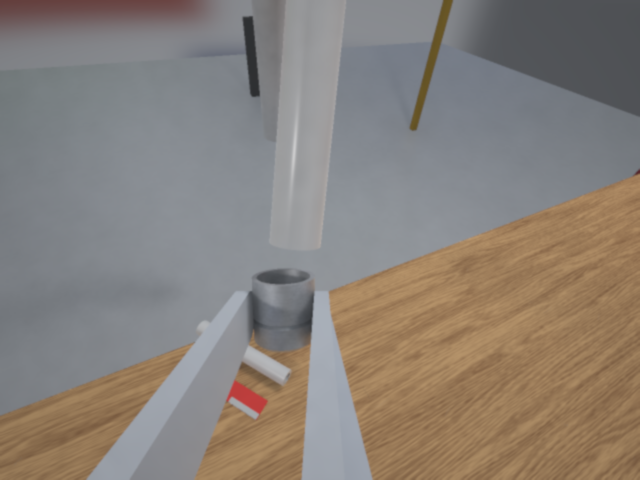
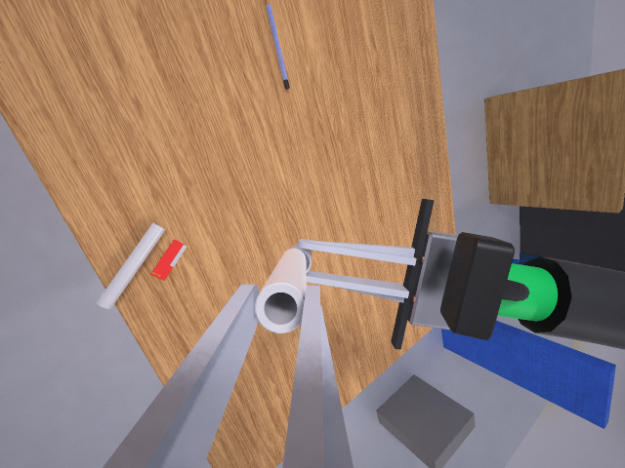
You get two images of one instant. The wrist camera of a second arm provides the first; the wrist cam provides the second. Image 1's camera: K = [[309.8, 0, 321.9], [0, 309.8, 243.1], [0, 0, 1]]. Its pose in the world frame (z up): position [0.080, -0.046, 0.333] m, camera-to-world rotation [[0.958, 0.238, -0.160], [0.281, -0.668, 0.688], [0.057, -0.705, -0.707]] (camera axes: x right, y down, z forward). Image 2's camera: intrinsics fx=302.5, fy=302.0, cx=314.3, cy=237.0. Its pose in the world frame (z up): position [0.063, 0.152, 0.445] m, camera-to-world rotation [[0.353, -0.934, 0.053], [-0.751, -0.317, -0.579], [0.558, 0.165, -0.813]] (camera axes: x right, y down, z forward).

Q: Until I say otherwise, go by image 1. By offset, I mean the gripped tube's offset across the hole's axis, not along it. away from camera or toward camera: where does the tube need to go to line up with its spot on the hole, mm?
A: toward camera, 2.2 mm
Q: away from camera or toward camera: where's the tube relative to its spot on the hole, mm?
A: away from camera, 2.2 mm
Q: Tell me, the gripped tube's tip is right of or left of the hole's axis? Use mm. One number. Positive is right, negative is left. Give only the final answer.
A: 4.3
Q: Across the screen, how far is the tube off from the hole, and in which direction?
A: 4.3 mm to the right
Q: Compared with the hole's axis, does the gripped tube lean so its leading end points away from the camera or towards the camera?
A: away
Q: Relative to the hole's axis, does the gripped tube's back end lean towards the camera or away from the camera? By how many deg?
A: 3° towards
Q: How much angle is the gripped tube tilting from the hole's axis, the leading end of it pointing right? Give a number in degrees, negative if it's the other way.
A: -6
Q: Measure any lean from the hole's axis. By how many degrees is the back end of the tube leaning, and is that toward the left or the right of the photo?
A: 6°, toward the right.
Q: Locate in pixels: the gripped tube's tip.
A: (295,244)
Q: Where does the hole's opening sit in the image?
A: (283,276)
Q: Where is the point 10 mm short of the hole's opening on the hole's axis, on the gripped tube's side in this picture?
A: (283,248)
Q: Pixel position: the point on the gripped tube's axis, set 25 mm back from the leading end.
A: (301,172)
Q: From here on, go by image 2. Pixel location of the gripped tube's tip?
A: (293,260)
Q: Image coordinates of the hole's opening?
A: (297,262)
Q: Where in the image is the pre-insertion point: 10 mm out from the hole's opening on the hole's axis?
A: (296,265)
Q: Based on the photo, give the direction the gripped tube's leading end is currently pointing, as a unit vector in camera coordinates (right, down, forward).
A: [-0.03, -0.06, 1.00]
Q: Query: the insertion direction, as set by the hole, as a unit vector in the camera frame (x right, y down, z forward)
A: [0.02, -0.16, 0.99]
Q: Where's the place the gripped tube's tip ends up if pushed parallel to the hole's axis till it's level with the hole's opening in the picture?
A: (295,256)
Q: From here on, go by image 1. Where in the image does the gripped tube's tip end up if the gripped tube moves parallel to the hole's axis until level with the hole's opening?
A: (295,274)
